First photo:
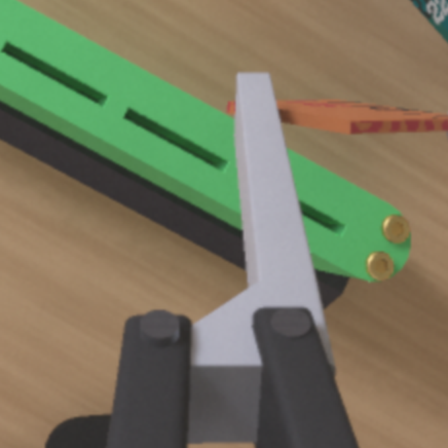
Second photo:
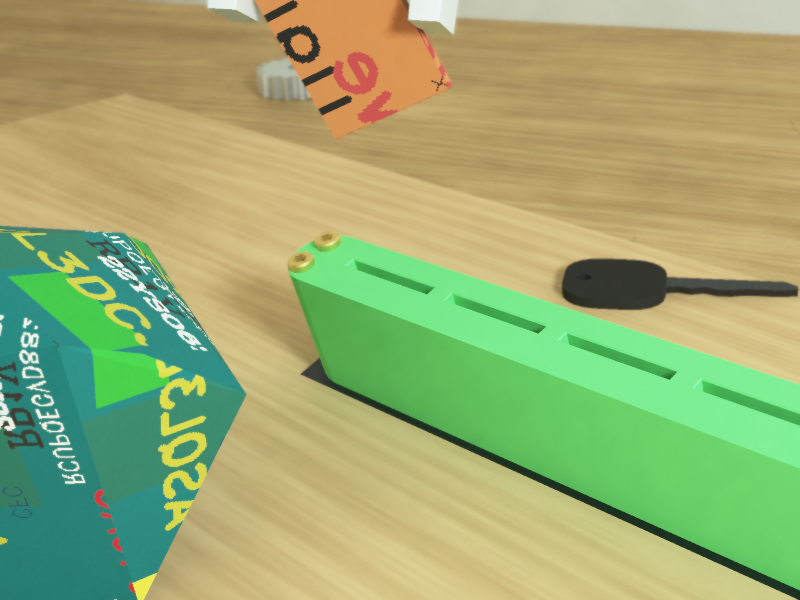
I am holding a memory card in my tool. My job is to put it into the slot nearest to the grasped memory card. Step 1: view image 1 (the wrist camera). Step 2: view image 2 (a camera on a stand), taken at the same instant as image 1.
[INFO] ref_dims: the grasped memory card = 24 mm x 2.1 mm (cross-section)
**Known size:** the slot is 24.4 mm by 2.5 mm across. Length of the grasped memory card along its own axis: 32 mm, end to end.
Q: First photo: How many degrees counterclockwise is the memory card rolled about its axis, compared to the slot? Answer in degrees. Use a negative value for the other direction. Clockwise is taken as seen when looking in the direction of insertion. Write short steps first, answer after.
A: Across its leading end, its midline runs from (283, 112) to (283, 100)
Matched to the slot, that would run from (281, 111) to (286, 100)
So it's rolled about 28° counterclockwise
Final answer: 28
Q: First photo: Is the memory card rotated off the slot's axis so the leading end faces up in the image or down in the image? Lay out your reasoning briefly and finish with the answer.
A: Leading end at (283, 106)
30 mm back along its center line: (402, 124)
If it were straight, that would be at (347, 95)
The difference has a component of 27.3 px down in the image
At about 6.63 px/mm, that's 27.3 / 6.63 = 4.1 mm
Its back end leans asin(4.1 / 30) = 8° that way, so its leading end points up in the image
Final answer: up
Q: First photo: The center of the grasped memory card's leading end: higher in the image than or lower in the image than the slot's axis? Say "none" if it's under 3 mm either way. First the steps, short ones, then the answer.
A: Leading end at (283, 106), slot at (176, 139)
Gap along the axis ≈ 48.7 mm
Pushed straight in, it lands at (209, 117)
Its miss has a component of 22.3 px up in the image
Scale that way ≈ 4.74 px/mm
Offset = 22.3 / 4.74 = 4.7 mm
Final answer: higher
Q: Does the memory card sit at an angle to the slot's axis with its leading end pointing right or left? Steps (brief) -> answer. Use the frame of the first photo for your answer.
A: Leading end at (283, 106)
30 mm back along its center line: (402, 124)
If it were straight, that would be at (347, 95)
The difference has a component of 58.1 px right
At about 6.2 px/mm, that's 58.1 / 6.2 = 9.4 mm
Its back end leans asin(9.4 / 30) = 18° that way, so its leading end points left
Final answer: left
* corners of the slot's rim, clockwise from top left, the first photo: (129, 107), (228, 161), (223, 172), (123, 118)
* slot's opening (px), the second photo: (493, 312)
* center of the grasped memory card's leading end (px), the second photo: (392, 112)
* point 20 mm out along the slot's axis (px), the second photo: (472, 229)
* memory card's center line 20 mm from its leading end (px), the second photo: (335, 11)
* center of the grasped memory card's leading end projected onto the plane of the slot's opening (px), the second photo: (452, 328)
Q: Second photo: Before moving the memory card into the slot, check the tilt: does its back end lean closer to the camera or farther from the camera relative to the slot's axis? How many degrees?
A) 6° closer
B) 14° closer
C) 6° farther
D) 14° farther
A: D
